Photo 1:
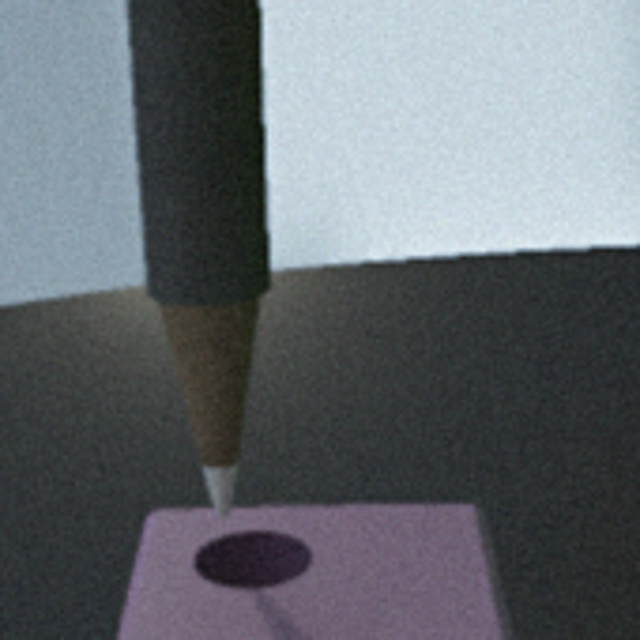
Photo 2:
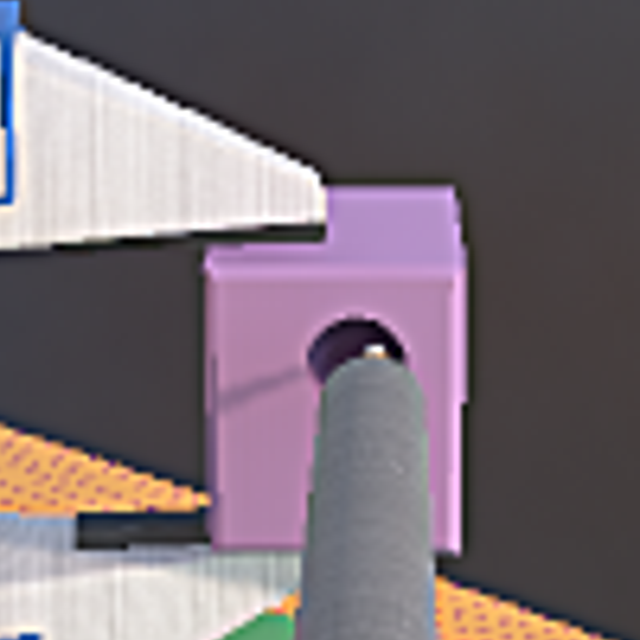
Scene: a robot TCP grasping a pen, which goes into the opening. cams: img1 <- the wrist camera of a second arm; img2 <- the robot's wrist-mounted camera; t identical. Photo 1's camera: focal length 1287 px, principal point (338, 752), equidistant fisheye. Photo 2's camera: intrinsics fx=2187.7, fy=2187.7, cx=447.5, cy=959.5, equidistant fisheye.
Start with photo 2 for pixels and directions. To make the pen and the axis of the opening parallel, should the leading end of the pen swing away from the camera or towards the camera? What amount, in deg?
0.0 deg
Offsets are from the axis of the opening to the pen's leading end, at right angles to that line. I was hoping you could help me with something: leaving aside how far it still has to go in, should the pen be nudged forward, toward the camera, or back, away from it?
back
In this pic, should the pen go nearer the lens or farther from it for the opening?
Farther
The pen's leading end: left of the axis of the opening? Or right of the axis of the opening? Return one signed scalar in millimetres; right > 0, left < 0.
+1.7
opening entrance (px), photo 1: (252, 558)
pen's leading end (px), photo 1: (223, 515)
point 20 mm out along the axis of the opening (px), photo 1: (240, 331)
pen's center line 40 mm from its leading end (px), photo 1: (195, 29)
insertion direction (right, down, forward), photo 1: [0.01, 0.79, 0.61]
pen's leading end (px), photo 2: (374, 351)
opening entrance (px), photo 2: (356, 365)
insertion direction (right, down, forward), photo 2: [-0.02, -0.51, 0.86]
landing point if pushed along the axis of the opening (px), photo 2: (374, 343)
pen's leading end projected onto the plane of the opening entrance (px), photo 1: (225, 549)
